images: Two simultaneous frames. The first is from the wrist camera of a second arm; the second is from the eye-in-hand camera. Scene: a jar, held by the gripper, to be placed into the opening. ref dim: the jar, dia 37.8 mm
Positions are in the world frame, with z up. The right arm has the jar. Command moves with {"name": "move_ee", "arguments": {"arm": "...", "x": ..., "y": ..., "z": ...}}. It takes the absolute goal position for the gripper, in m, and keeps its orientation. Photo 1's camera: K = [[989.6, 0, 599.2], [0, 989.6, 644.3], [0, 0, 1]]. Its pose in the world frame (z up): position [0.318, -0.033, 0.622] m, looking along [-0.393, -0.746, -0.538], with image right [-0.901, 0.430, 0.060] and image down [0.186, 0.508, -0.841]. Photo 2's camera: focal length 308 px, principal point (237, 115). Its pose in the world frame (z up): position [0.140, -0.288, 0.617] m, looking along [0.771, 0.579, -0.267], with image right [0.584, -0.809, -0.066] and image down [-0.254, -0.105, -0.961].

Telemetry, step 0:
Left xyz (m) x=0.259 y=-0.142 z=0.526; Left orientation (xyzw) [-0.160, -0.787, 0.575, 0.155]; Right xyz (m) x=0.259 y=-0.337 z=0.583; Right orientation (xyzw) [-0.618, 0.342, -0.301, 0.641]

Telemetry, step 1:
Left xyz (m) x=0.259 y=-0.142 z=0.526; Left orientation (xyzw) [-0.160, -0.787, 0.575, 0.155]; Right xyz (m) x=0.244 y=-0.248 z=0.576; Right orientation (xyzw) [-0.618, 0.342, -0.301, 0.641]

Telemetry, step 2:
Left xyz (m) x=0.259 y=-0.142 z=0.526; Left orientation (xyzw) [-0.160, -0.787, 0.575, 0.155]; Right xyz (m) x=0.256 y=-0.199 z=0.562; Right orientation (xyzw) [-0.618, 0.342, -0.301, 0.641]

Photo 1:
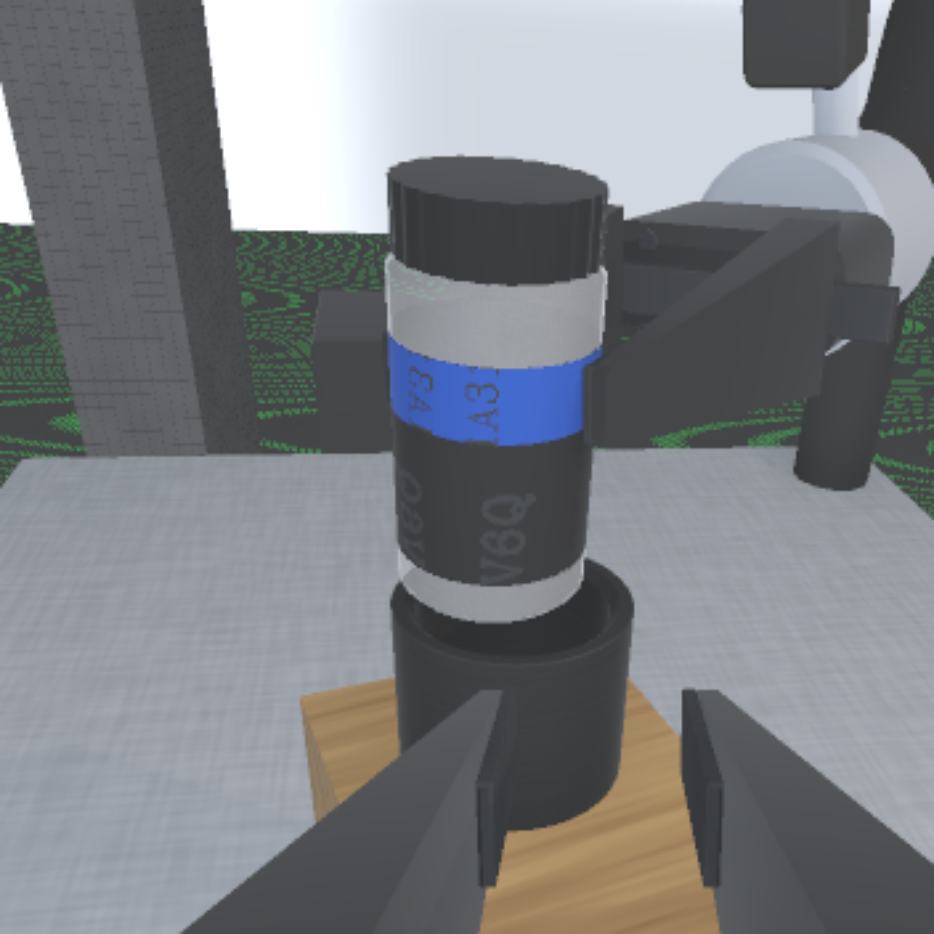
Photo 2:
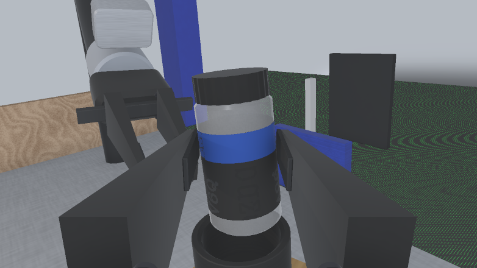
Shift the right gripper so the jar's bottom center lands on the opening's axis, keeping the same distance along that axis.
{"name": "move_ee", "arguments": {"arm": "right", "x": 0.251, "y": -0.199, "z": 0.562}}
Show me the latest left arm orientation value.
[-0.160, -0.787, 0.575, 0.155]
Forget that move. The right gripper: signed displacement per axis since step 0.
x=-0.003 y=0.138 z=-0.021
